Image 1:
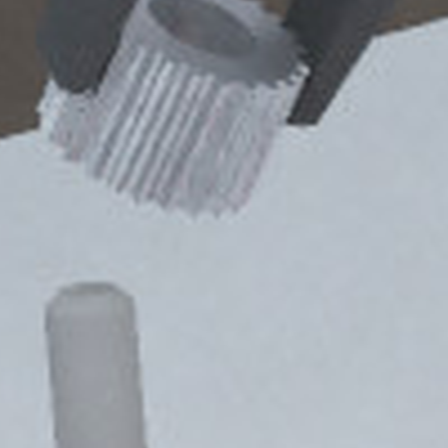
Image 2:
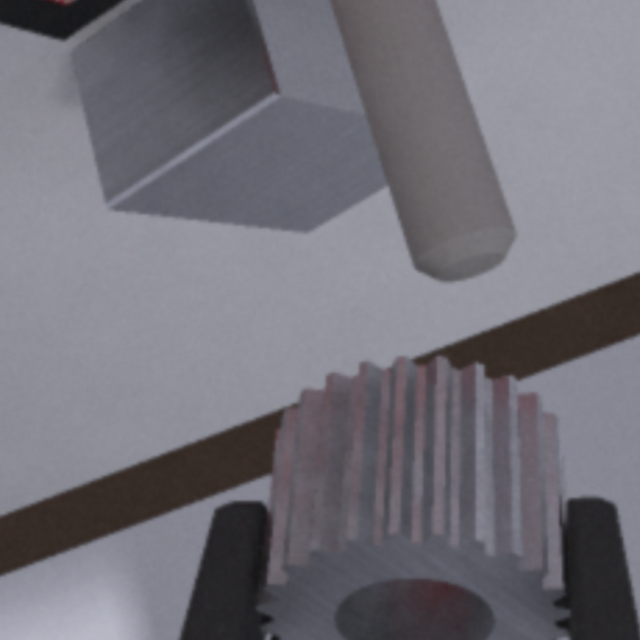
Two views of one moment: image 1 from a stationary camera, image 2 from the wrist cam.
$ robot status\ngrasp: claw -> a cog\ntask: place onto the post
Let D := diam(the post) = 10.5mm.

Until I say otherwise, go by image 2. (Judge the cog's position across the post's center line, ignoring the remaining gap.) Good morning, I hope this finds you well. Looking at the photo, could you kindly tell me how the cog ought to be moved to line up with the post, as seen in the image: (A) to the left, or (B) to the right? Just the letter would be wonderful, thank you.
B

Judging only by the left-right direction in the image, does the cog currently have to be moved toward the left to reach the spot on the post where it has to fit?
No

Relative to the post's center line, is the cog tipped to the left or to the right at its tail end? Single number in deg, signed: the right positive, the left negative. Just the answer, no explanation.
-15

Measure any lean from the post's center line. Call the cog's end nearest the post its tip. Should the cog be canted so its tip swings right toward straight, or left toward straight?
Left

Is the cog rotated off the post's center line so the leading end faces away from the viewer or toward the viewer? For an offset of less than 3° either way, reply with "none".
away

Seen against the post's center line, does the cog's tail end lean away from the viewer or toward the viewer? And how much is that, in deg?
27° toward

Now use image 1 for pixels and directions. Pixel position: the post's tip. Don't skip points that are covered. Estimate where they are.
(88, 289)

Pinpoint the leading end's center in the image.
(144, 150)

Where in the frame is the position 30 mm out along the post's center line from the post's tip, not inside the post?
(67, 33)

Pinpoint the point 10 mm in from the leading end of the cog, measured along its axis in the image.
(177, 78)

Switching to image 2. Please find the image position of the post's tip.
(471, 267)

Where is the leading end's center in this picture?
(420, 446)

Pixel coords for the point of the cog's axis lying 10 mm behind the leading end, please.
(417, 542)

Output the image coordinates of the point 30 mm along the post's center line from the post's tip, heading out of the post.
(574, 579)

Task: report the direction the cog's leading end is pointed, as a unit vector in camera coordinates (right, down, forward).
[0.00, -0.66, 0.75]

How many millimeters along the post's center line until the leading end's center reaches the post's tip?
14.4 mm

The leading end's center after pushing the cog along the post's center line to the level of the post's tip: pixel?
(376, 302)

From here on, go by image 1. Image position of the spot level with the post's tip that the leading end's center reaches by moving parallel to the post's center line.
(154, 271)

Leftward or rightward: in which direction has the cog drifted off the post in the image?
Rightward

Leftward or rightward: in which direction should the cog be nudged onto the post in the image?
Leftward

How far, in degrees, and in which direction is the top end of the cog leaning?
26° to the right

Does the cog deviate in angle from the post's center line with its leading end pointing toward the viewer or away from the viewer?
away
